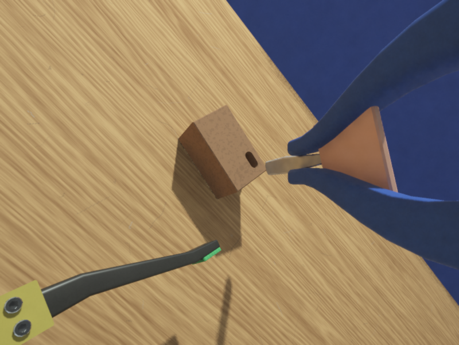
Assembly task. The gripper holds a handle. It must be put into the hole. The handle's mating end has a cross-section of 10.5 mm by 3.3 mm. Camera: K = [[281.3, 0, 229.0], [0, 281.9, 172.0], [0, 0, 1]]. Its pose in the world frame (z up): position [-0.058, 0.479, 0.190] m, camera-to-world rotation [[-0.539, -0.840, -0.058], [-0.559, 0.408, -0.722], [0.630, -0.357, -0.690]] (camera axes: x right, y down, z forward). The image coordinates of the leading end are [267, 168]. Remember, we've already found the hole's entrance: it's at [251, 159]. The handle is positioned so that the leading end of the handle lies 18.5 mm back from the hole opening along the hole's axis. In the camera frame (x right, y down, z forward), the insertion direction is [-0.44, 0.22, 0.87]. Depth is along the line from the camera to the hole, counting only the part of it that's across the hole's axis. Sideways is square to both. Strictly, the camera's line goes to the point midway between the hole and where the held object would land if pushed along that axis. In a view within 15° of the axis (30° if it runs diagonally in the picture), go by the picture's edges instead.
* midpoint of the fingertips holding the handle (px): [295, 162]
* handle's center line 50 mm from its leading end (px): [290, 164]
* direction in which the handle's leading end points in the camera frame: [-0.14, 0.03, 0.99]
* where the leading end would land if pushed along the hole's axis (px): [254, 173]
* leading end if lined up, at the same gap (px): [263, 153]
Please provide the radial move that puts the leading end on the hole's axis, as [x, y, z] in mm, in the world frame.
[10.8, -4.9, 1.5]
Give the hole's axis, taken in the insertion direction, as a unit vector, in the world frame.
[0.00, -0.29, -0.96]
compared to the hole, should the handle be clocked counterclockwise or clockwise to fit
counterclockwise
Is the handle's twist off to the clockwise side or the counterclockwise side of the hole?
clockwise
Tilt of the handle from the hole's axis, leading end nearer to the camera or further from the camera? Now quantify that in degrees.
further, 21 degrees
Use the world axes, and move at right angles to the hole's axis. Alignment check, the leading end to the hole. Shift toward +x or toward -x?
+x
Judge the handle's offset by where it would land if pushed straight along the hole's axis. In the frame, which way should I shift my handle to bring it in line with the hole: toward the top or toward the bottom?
top
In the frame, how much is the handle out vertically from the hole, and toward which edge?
11.4 mm, toward the bottom edge
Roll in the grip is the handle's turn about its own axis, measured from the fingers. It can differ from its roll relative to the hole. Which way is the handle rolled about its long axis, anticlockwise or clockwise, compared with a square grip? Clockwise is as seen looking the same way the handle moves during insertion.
anticlockwise
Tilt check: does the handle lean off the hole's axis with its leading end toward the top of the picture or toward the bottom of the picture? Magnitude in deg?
up, 3 degrees
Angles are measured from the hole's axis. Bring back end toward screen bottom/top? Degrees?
Toward screen top, 3°
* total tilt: 21 degrees
